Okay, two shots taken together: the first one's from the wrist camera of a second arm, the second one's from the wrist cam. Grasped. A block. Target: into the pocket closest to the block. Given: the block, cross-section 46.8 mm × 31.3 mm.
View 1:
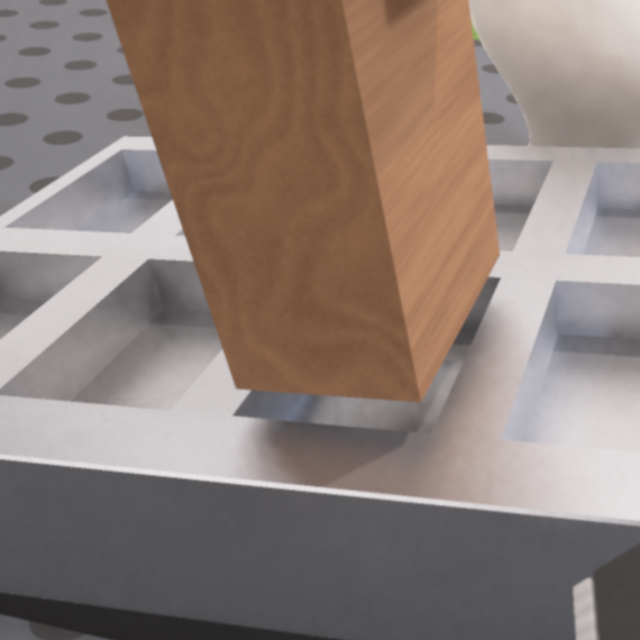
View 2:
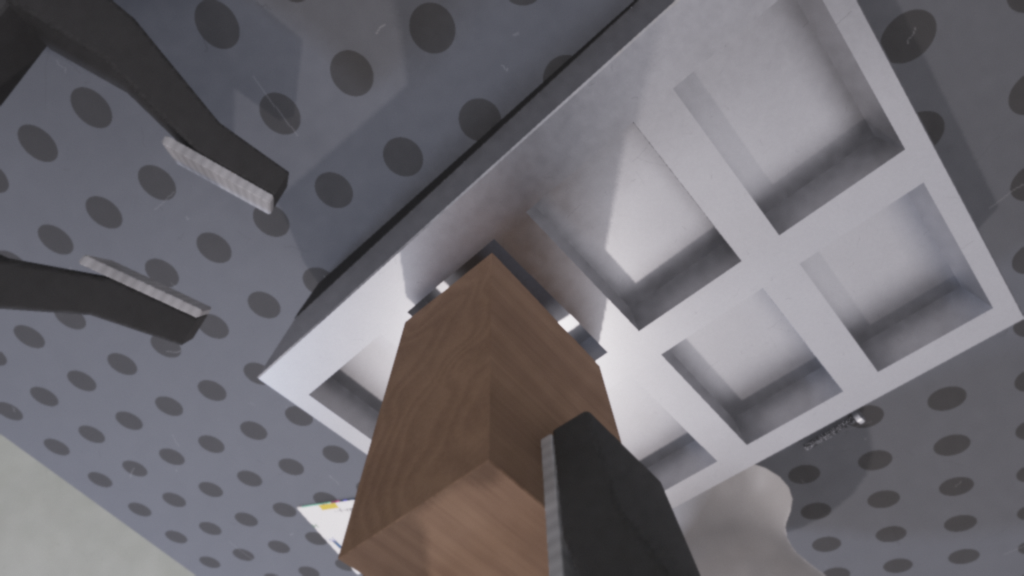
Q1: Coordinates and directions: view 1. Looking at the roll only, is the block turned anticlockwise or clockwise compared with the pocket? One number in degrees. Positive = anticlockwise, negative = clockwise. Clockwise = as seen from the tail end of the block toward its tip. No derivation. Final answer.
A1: -2
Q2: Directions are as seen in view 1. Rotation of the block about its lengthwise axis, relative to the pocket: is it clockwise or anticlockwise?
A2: Clockwise
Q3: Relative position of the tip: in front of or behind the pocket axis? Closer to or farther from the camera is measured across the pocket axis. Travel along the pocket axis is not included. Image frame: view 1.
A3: In front
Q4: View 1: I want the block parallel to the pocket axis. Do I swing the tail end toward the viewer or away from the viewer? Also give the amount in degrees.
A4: Toward, 1°
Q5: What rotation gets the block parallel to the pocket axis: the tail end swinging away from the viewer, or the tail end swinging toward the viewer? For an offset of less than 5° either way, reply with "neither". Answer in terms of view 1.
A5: neither
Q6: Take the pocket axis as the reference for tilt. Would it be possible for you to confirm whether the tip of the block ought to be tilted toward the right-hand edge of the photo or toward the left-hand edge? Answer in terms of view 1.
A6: It ought to be tilted toward the left-hand edge.
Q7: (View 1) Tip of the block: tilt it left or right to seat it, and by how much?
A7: Left by 2°
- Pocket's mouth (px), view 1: (380, 339)
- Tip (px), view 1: (380, 316)
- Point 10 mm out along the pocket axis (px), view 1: (372, 291)
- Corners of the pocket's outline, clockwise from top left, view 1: (342, 269), (501, 277), (430, 433), (231, 415)
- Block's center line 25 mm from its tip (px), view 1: (352, 184)
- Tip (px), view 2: (505, 344)
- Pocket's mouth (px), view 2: (509, 332)
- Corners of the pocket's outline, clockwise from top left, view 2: (406, 312), (494, 238), (608, 352), (522, 410)
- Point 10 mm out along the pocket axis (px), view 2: (509, 353)
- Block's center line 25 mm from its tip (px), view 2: (506, 402)
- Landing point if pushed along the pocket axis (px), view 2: (505, 333)
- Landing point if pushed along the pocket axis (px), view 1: (385, 341)
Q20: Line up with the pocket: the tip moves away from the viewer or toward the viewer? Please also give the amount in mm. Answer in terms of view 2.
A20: Toward, 0.3 mm
